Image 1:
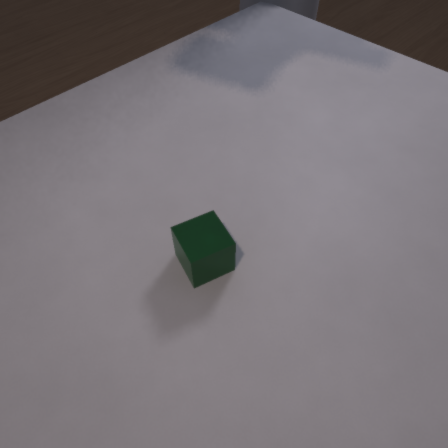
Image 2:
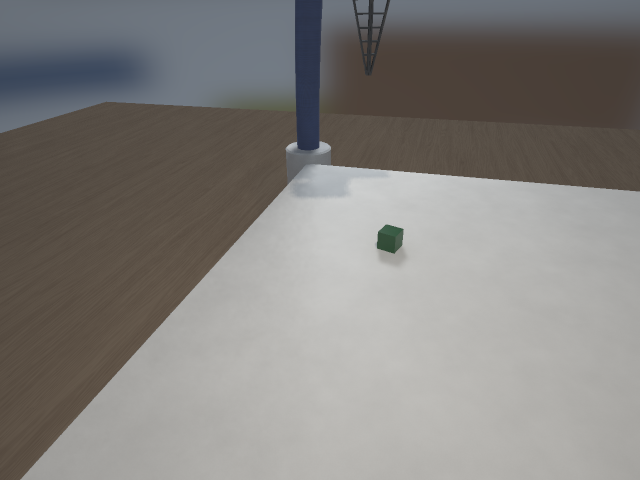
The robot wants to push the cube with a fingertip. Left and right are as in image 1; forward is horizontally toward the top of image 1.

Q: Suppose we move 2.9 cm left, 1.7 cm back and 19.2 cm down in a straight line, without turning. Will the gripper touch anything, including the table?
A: No.
